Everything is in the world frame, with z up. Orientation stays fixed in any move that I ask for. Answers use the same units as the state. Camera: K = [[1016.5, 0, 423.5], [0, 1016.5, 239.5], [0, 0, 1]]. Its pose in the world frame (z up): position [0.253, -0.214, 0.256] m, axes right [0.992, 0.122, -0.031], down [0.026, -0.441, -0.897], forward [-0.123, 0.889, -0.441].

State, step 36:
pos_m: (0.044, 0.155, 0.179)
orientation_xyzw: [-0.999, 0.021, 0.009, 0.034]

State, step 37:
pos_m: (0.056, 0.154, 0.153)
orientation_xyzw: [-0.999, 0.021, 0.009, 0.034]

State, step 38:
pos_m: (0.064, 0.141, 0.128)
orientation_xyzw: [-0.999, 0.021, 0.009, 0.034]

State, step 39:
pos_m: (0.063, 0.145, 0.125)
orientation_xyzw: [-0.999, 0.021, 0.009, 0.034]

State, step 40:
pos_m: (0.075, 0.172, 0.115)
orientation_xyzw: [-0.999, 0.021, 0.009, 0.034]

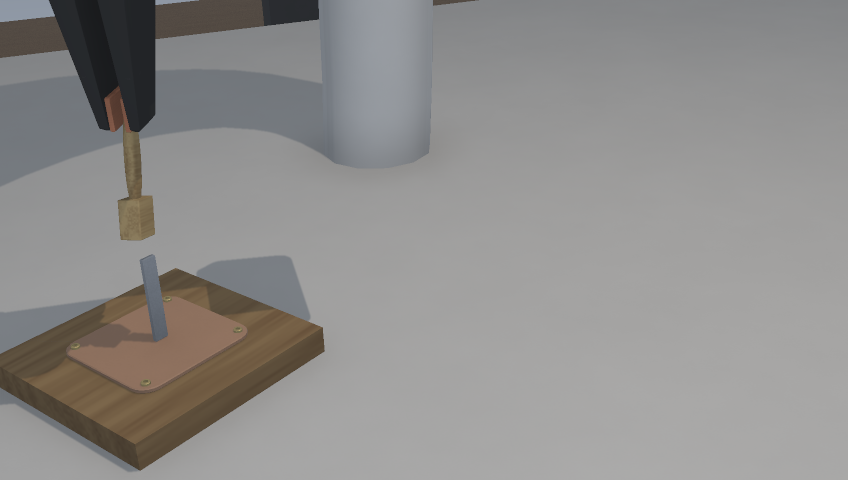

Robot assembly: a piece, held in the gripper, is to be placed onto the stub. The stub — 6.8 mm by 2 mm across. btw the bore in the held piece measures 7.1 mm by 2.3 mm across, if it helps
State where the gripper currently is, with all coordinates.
(0.075, 0.172, 0.115)
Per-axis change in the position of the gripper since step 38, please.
(0.011, 0.031, -0.013)
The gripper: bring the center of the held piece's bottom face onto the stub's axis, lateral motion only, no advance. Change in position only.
(0.002, 0.002, 0.000)
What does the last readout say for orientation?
[-0.999, 0.021, 0.009, 0.034]
